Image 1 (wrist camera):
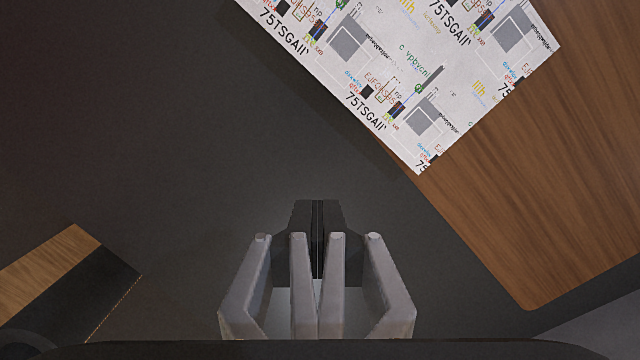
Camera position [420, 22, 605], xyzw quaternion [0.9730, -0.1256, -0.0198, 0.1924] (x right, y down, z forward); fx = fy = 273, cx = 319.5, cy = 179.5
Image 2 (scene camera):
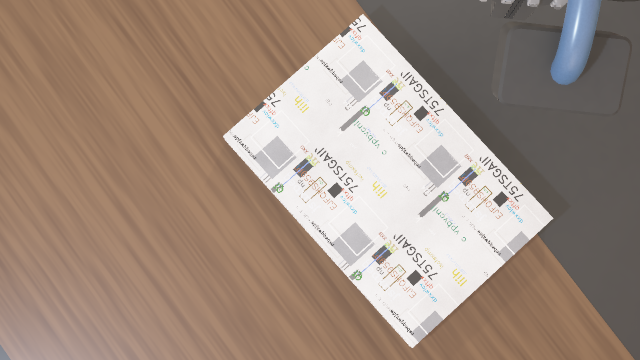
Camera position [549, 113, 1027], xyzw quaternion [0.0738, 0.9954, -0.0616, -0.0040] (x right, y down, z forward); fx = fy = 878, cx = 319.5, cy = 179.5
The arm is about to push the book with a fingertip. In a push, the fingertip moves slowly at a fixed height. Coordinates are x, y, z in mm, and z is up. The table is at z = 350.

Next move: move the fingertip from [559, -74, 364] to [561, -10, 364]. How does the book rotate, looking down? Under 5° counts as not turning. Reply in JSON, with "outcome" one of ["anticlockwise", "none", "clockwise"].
{"outcome": "anticlockwise"}
